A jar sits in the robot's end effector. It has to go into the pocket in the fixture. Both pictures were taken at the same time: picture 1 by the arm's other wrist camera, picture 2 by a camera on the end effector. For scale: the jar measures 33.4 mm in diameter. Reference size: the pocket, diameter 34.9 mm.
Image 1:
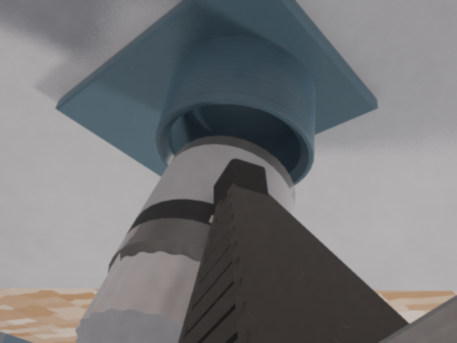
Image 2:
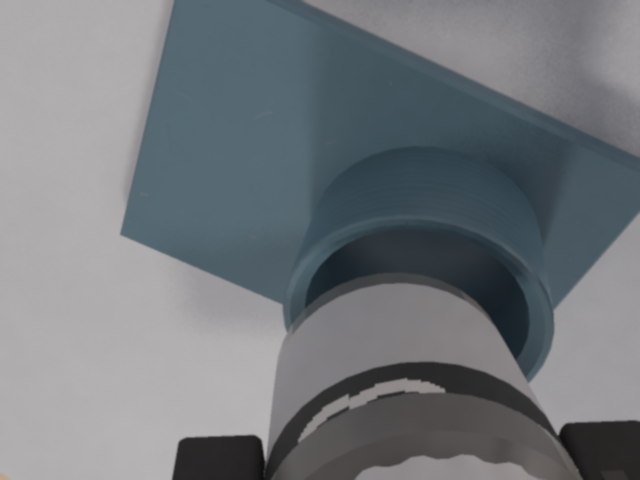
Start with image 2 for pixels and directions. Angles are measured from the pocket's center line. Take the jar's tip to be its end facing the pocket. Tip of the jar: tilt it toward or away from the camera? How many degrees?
Toward, 15°

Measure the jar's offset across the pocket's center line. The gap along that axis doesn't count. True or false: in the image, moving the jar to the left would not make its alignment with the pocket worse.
False

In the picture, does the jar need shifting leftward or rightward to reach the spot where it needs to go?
It needs shifting rightward.

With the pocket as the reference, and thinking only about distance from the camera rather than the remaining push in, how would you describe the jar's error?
Further from the camera than the target

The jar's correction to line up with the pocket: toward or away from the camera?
Toward

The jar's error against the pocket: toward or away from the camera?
Away

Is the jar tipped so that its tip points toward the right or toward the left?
Its tip points toward the left.

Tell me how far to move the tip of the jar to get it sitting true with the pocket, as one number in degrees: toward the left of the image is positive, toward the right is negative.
-11°
